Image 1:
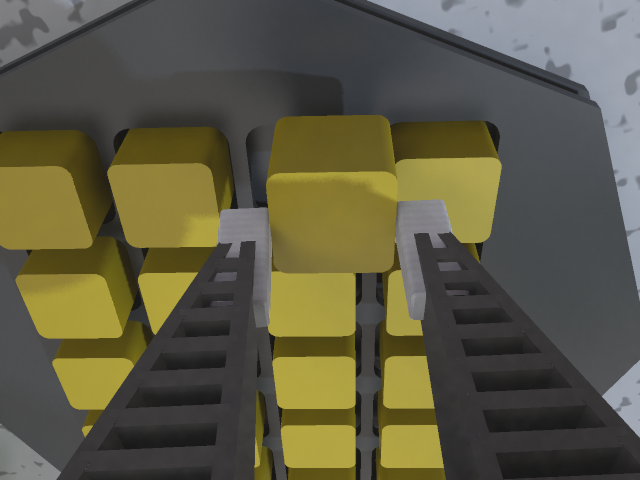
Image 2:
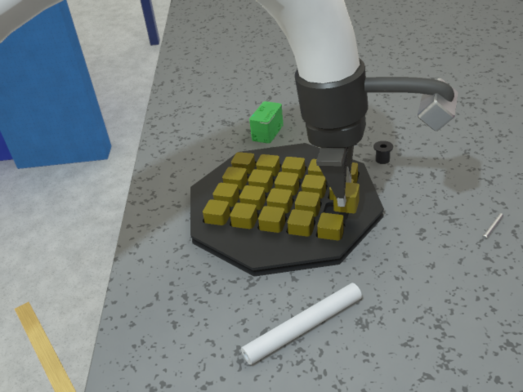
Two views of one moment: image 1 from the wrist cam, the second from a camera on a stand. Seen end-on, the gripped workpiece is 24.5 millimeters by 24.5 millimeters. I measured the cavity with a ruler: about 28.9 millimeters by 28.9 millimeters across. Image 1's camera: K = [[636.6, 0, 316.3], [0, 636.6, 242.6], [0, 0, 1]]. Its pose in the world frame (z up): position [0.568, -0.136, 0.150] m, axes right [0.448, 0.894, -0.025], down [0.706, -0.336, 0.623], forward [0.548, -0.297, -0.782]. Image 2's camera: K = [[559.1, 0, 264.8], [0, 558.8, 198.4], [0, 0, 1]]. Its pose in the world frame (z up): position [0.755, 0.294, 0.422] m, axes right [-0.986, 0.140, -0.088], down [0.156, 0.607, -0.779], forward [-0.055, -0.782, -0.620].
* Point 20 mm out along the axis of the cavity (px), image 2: [336, 197]
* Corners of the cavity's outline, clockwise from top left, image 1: [243, 125], [363, 123], [362, 220], [255, 221]
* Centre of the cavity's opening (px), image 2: [336, 211]

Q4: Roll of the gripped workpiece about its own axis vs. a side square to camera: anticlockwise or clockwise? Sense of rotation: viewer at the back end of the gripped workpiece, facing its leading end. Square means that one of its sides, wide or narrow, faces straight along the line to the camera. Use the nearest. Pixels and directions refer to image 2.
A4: Clockwise
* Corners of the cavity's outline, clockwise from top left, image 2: [326, 201], [351, 204], [346, 220], [321, 217]
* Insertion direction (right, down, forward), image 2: [0.09, 0.78, 0.62]

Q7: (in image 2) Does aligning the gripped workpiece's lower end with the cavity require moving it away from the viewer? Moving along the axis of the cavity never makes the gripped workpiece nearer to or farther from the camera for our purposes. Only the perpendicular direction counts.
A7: Yes

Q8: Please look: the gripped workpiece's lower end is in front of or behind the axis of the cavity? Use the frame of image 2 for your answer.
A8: In front
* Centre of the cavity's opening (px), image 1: [306, 175]
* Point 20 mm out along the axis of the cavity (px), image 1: [302, 222]
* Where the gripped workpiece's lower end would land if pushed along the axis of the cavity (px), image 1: [333, 130]
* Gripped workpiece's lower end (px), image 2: [346, 205]
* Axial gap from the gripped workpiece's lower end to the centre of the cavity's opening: 16.1 mm
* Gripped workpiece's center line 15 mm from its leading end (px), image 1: [332, 204]

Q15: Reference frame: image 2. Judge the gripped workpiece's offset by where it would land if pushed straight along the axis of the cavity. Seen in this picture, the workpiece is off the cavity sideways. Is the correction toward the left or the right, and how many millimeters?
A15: Toward the left, 11.1 mm

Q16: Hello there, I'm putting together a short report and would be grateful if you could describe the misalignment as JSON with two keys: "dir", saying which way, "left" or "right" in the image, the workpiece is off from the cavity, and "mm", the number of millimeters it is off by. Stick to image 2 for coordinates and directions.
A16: {"dir": "right", "mm": 11.1}
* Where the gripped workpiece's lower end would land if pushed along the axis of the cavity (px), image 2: [346, 216]
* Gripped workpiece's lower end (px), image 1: [333, 165]
